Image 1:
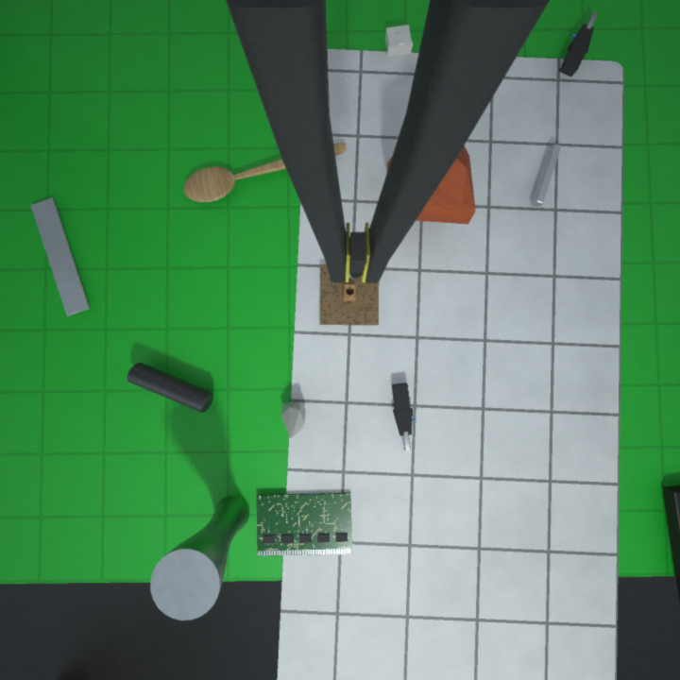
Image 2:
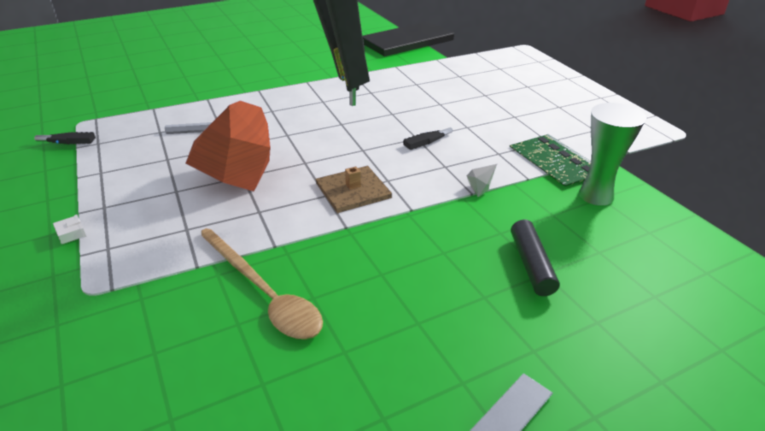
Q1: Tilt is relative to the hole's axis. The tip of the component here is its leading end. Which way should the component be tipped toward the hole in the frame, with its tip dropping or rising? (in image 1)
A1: dropping

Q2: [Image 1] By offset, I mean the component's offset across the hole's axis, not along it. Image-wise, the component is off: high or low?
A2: Low
